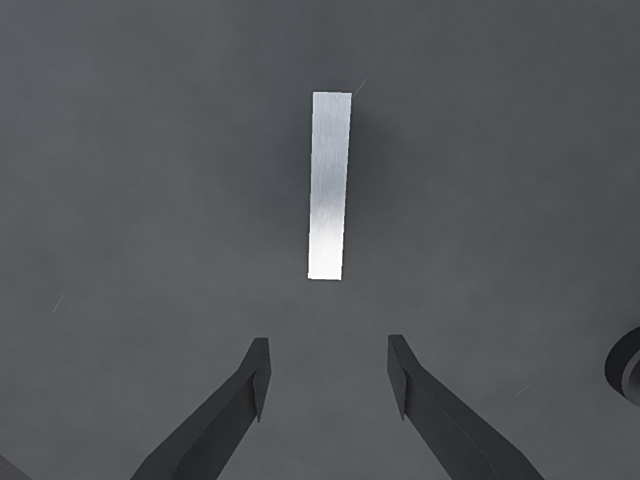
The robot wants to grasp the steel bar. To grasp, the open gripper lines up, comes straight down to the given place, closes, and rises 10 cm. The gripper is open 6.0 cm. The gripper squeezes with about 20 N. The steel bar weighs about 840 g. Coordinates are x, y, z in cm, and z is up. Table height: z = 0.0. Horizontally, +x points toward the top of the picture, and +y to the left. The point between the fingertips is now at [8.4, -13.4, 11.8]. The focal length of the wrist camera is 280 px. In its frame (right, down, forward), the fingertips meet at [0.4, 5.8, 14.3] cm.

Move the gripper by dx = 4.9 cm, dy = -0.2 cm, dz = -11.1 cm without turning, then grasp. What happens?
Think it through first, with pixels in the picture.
Open fingertips: [293, 218] and [364, 216]
Their height above the table: 0.7 cm
Way in: clear.
The fingers overlap it by 2.4 cm from their tips.
Width at the pads: 2.6 cm
Once gripped, the pads press on it head-on.
Weight: about 840 g
Center of mass: [327, 191], 2.3 cm horizontally from the middle of where it's gripped
The pads can hold that.
Answer: It's held firmly, and lifts cleanly.
